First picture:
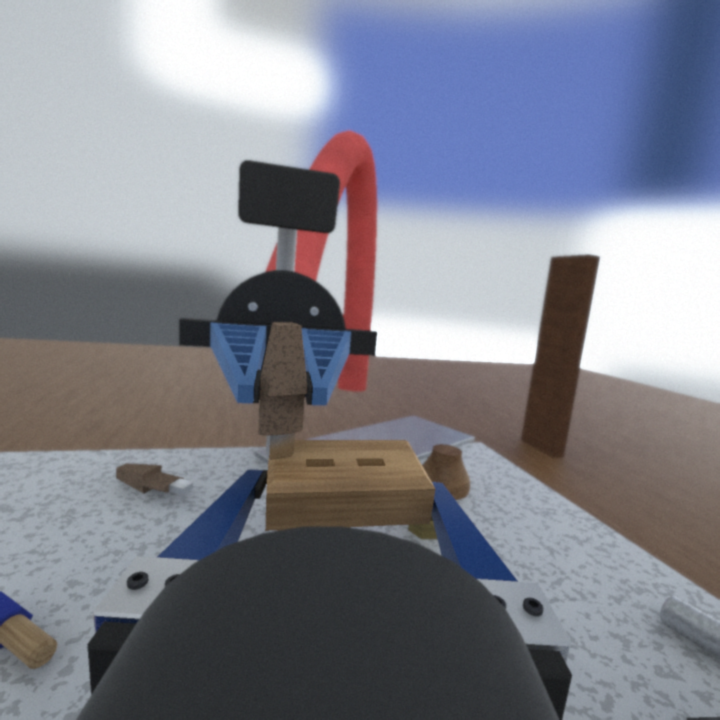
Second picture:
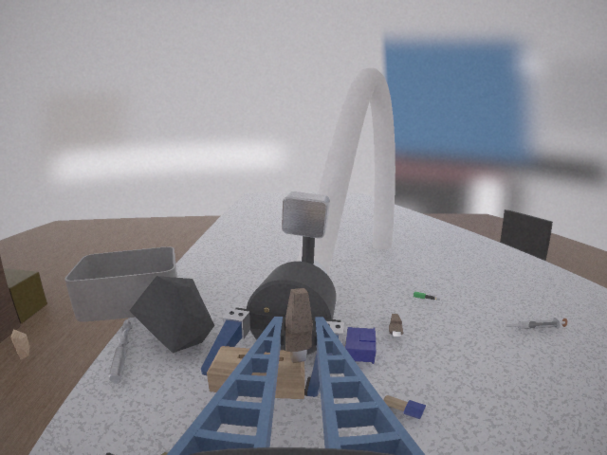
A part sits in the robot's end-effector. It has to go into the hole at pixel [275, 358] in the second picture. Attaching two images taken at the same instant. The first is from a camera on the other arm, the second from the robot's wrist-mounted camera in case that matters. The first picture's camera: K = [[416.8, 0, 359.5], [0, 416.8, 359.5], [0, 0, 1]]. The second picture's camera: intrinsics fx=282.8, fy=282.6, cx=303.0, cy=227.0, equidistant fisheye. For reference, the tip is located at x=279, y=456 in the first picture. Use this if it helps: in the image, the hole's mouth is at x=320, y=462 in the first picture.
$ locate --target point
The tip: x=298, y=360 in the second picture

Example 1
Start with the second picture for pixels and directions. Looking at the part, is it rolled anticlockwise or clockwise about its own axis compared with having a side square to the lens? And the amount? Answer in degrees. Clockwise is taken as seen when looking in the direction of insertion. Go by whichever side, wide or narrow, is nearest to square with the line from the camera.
Unclear from this view: somewhere between 8° anticlockwise and 40° anticlockwise. I'd look again from closer, or from another side.

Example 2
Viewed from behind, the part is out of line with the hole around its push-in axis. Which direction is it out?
Counterclockwise

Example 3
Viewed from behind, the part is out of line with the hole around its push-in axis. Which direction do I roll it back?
Clockwise

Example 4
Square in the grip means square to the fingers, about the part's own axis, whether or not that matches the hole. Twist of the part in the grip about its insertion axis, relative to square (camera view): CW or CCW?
CCW

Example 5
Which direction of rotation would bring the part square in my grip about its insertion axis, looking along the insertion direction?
Clockwise

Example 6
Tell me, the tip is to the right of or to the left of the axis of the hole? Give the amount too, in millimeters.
14 mm right

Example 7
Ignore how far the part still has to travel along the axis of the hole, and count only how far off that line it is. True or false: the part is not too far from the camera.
True

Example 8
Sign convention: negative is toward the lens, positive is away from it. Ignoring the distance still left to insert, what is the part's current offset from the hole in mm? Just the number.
-3

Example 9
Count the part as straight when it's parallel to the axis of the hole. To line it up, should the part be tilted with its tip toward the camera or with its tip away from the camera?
Tilt it 5° with its tip toward the camera.

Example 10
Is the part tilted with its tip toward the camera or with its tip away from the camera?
It's tilted 5° with its tip away from the camera.
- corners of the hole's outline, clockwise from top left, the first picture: x=305, y=459, x=333, y=458, x=335, y=466, x=306, y=467
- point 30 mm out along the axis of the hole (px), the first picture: x=326, y=380
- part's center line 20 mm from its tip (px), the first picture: x=282, y=400
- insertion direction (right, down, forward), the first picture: [-0.09, 0.95, 0.29]
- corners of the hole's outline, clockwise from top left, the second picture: x=267, y=356, x=283, y=357, x=283, y=361, x=266, y=360
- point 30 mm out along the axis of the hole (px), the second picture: x=275, y=313
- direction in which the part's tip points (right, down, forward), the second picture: [-0.02, 0.98, 0.17]
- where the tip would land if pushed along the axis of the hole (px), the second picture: x=298, y=362
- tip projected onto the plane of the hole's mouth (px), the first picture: x=279, y=459
